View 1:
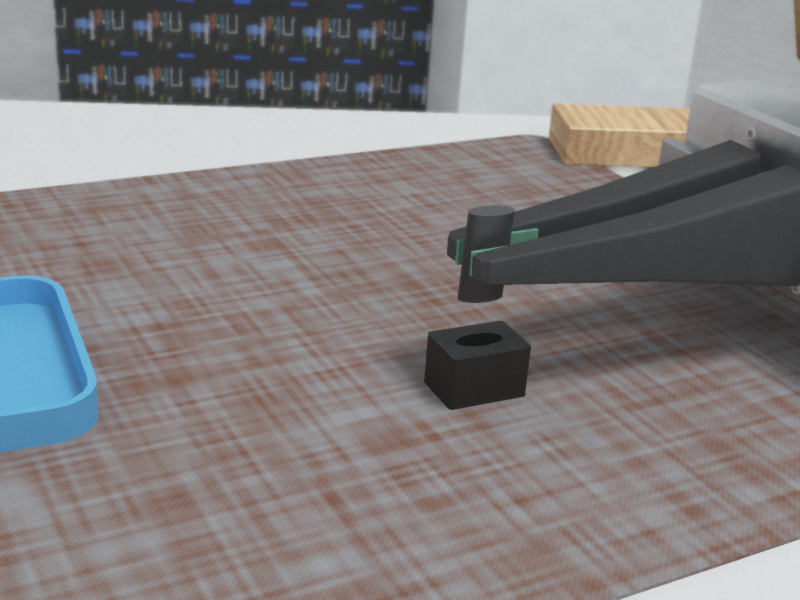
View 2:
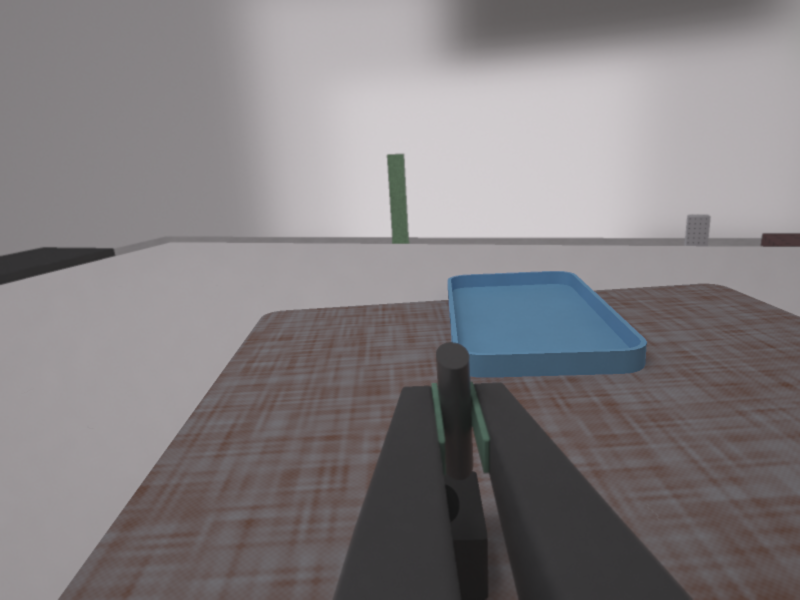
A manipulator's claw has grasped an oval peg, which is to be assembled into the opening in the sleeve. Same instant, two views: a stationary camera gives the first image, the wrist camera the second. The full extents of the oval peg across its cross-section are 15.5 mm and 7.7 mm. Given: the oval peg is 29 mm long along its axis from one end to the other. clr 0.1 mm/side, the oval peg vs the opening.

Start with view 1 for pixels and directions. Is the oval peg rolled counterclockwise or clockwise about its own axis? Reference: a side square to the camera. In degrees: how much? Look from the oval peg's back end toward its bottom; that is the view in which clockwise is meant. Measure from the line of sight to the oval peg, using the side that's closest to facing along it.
33° counterclockwise
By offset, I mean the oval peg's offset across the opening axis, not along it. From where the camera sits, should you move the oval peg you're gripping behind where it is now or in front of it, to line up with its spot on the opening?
In front
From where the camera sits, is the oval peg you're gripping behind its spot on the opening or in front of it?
Behind
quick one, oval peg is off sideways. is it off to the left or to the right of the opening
to the left
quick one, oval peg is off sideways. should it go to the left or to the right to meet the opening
to the right
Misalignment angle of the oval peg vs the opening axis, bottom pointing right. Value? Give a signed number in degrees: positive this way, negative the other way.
-2
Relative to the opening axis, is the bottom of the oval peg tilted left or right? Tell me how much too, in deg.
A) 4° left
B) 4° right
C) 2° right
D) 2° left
D
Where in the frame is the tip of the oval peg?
(480, 296)
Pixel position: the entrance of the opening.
(479, 339)
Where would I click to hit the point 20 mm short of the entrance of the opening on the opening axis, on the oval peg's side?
(485, 281)
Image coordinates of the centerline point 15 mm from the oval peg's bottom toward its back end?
(486, 252)
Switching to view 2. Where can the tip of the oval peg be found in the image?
(457, 460)
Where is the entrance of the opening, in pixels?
(443, 502)
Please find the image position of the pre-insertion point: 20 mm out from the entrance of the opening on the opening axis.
(441, 433)
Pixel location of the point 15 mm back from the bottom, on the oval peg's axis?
(454, 406)
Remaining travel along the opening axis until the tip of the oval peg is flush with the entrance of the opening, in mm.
12.8 mm
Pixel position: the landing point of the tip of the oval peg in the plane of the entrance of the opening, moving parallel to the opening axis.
(459, 504)
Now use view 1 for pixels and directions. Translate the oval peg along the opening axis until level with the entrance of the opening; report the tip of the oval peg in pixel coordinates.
(476, 333)
